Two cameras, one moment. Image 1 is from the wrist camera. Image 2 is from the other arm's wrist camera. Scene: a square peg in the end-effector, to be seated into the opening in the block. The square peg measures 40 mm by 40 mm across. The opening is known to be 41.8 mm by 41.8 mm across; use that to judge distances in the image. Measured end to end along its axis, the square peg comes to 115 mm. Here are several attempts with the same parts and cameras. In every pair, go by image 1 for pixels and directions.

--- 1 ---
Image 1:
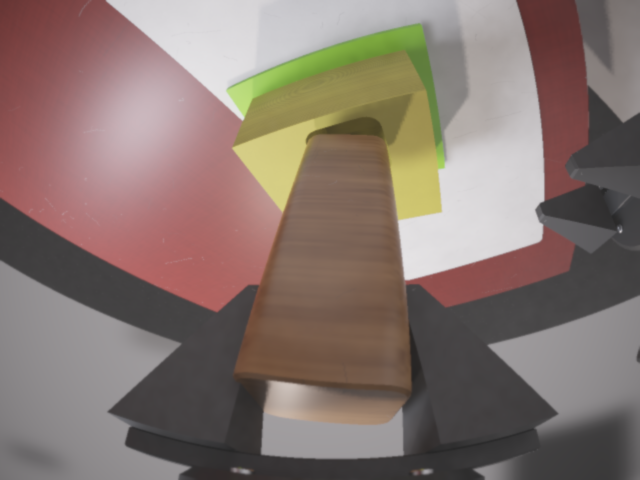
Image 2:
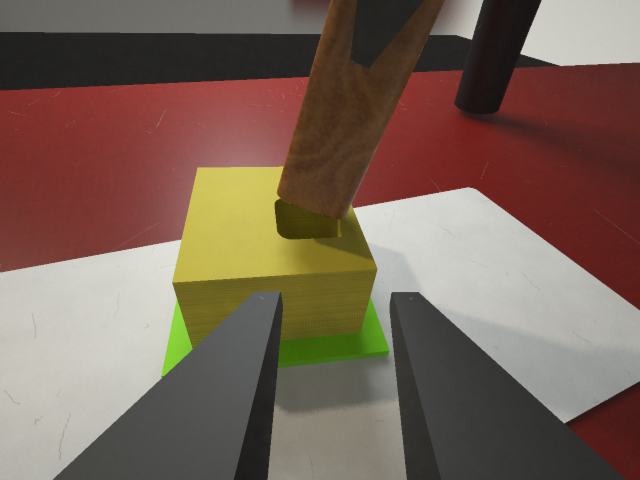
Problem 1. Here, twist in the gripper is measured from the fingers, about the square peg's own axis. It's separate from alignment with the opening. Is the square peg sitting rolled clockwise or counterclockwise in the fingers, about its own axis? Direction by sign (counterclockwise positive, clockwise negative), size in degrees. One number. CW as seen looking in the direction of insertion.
0.8
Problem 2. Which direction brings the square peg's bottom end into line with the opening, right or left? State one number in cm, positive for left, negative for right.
-0.2
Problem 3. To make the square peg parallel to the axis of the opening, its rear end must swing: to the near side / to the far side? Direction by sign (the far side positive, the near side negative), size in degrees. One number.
13.6
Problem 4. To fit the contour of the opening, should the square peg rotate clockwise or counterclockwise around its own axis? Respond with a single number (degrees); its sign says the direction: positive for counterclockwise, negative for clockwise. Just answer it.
18.0
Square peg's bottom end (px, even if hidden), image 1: [346, 169]
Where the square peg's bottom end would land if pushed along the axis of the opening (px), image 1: [346, 151]

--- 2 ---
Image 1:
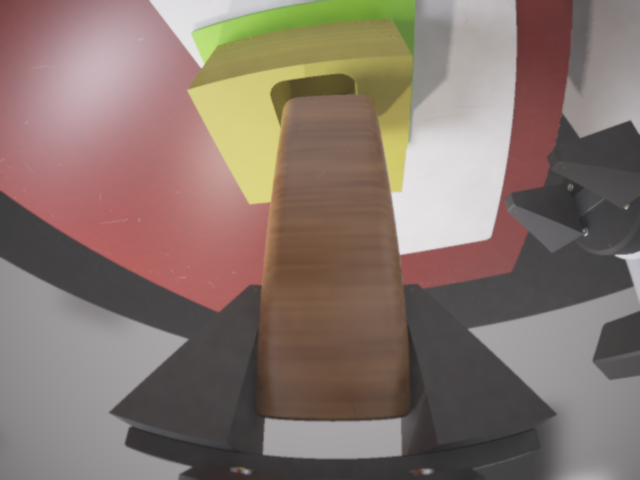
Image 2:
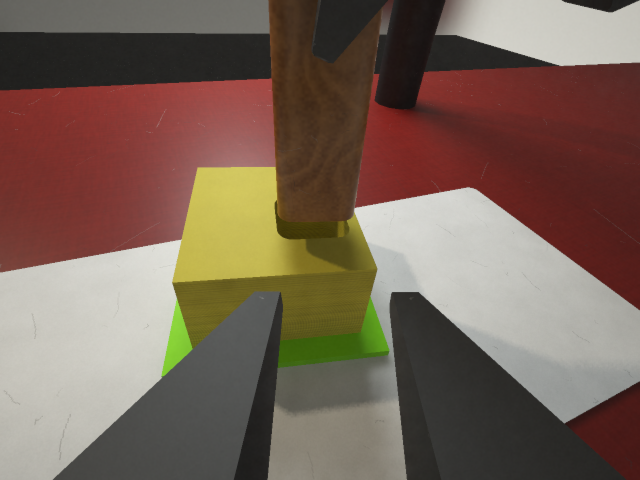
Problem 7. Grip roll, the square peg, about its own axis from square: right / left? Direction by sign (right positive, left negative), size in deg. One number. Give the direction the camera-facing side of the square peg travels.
-1.9
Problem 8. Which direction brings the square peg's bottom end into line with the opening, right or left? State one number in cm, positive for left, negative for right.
0.7
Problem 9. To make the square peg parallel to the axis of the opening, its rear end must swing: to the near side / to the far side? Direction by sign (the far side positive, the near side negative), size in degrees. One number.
-1.7
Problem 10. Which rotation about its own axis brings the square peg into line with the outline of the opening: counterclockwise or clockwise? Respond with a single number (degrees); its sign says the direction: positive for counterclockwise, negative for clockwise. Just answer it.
4.3
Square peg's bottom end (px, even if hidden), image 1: [330, 129]
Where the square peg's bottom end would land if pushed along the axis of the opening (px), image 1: [330, 110]

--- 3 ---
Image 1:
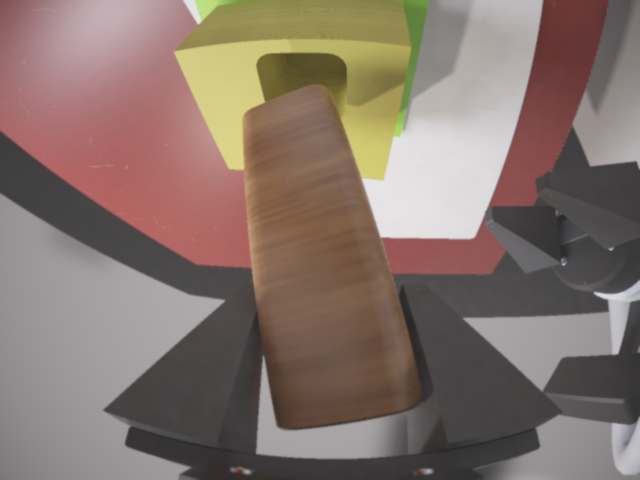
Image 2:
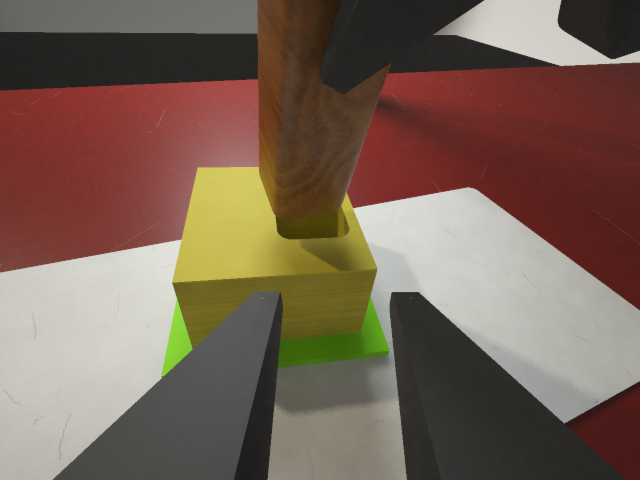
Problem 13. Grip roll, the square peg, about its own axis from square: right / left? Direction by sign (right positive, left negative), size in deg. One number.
-13.9
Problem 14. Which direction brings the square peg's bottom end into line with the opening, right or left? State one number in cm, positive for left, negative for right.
0.2
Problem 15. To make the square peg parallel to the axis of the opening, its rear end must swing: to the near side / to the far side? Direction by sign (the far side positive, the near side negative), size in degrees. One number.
7.3
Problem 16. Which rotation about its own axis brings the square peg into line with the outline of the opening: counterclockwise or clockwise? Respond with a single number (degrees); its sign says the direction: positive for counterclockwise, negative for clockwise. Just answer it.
-13.4
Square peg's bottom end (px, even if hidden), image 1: [295, 126]
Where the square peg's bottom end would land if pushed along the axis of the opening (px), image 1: [303, 99]

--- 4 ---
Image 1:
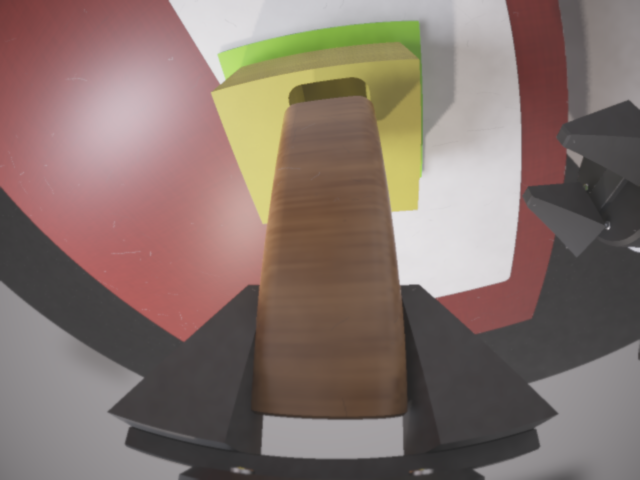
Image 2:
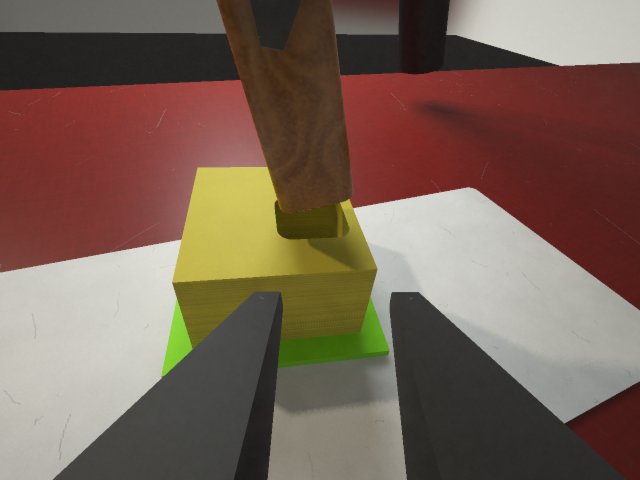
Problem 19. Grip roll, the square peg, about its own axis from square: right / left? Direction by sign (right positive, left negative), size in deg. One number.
-7.5
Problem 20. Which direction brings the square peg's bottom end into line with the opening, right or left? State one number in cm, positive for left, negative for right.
0.1
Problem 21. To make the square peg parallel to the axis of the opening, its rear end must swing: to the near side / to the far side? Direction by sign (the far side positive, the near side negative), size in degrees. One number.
-13.5
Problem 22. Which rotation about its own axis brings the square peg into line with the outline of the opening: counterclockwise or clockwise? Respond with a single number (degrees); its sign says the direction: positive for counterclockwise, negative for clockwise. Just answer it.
0.9
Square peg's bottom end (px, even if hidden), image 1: [332, 132]
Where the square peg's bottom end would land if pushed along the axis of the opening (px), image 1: [333, 116]

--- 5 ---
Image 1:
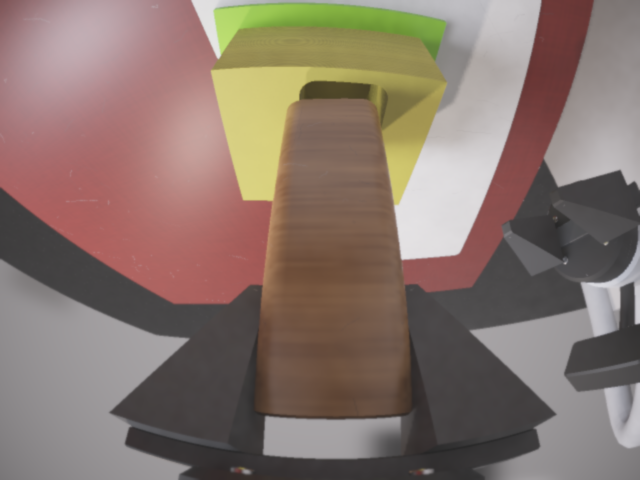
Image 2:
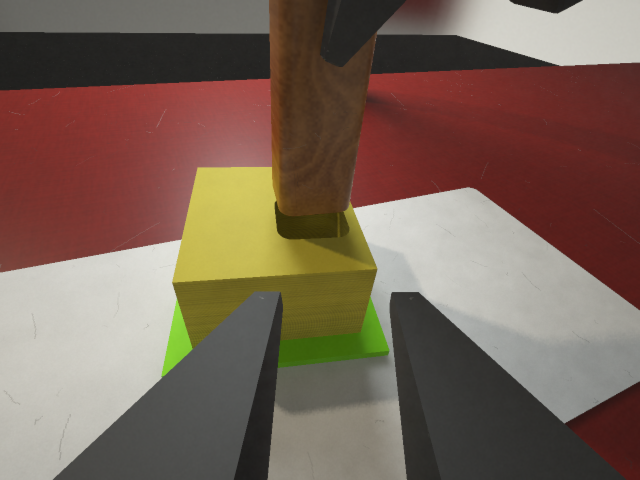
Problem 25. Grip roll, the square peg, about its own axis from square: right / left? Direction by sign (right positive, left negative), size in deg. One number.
0.0
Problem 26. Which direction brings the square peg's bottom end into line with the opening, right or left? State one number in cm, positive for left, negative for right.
-0.5
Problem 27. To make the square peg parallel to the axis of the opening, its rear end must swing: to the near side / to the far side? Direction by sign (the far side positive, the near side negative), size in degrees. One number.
0.0
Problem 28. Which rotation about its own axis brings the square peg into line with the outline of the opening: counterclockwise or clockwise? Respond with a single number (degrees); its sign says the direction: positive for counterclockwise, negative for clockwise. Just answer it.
-4.6
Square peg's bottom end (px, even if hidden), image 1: [332, 132]
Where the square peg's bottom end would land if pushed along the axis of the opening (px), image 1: [332, 118]

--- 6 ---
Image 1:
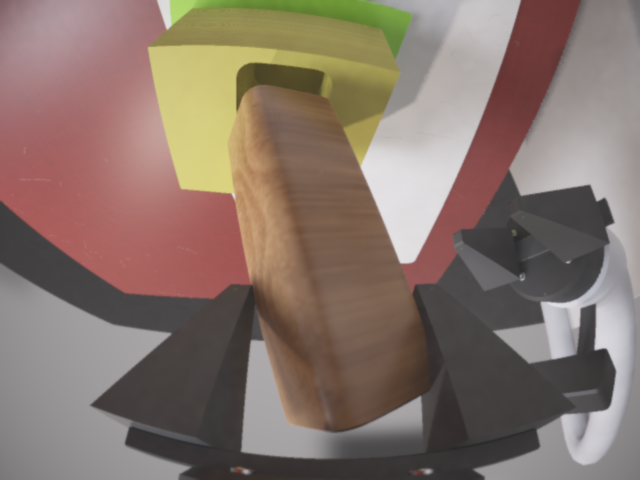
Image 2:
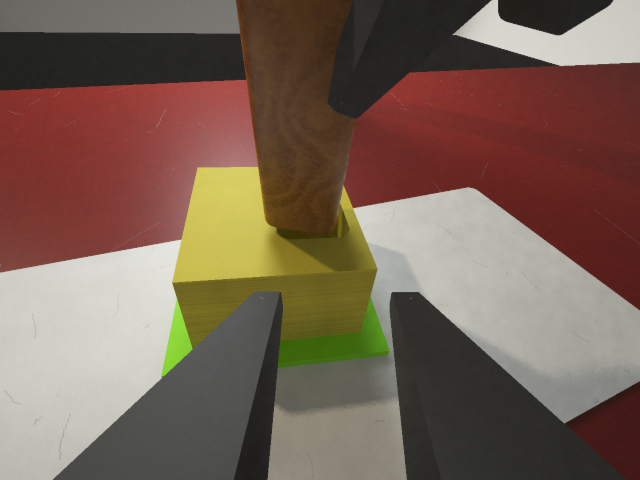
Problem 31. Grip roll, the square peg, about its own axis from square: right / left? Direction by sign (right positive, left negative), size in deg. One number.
30.3
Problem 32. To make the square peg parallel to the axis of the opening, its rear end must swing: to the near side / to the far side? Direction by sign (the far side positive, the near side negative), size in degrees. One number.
-2.4
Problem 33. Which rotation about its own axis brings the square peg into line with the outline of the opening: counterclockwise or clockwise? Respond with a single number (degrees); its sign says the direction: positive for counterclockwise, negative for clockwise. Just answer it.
16.3
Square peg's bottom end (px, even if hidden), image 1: [277, 124]
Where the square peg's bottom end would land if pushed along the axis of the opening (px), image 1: [280, 112]
